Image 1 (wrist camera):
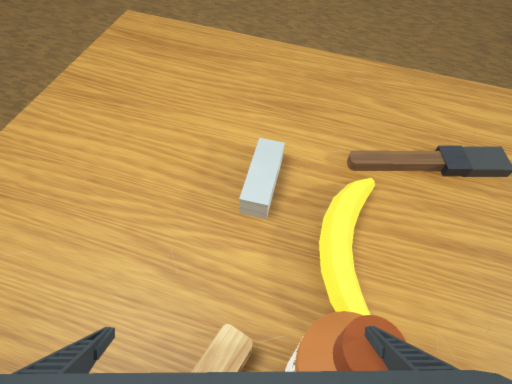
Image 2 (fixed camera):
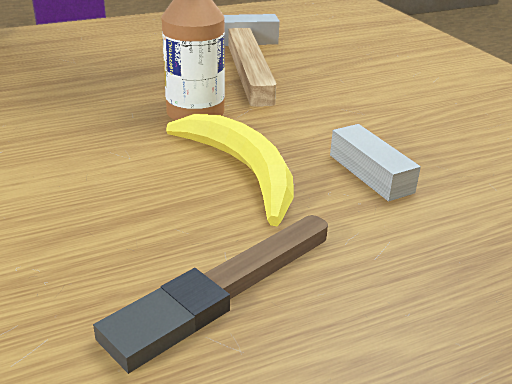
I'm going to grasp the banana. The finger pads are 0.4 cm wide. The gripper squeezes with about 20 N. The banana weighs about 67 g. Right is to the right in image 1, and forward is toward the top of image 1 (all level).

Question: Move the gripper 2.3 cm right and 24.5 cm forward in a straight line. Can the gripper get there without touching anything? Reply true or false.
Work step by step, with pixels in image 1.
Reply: Path of the gripper's tip: (241, 331) to (276, 21)
Height above the table: 13.3 cm to 13.3 cm
Nothing is in the way.
Answer: true
